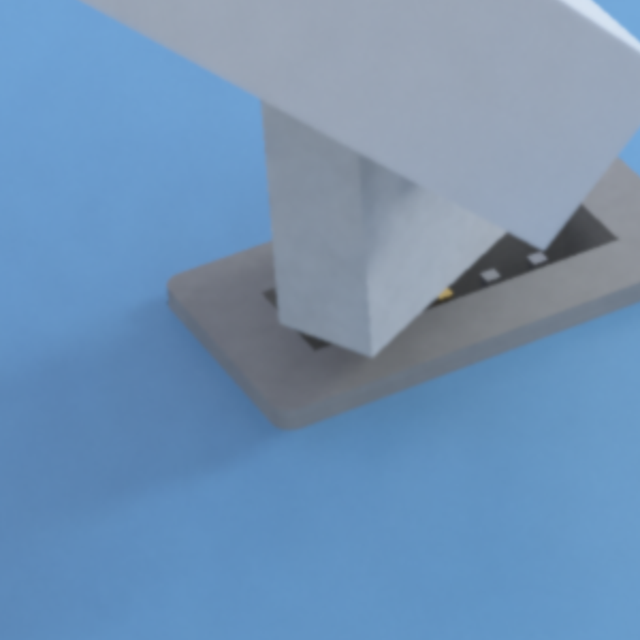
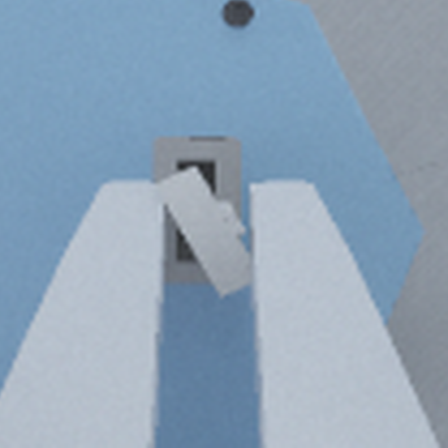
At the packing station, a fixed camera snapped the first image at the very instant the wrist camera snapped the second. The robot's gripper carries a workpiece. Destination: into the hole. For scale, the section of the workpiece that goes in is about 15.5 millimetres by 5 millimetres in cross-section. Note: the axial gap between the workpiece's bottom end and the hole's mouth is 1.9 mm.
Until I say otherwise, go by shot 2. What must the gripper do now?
Twist the workpiece 28° clockwise, as seen from its rear end. Shift the workpiece 1.3 mm to the left and 1.5 mm toward the top of the picture. Then push it straight in.
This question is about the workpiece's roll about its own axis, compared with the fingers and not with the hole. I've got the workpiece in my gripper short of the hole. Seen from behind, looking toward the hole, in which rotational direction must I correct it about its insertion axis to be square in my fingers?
Clockwise
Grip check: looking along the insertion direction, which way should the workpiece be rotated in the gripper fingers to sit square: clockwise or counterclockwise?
Clockwise
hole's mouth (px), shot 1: (441,265)
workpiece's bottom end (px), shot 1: (423,255)
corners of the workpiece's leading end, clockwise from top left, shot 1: (279,328), (471,154), (561,185), (372,362)
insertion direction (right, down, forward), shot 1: [0.02, 0.83, 0.56]
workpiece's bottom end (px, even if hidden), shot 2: (205,222)
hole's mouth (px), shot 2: (196,211)
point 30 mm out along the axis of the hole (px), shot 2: (193,226)
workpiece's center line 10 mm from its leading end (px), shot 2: (207,227)
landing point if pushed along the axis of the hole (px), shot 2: (205,221)
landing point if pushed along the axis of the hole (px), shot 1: (426,289)
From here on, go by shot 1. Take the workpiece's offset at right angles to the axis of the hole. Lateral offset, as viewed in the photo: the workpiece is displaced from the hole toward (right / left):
Left
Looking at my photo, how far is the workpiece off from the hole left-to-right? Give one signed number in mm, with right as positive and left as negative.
-0.8 mm
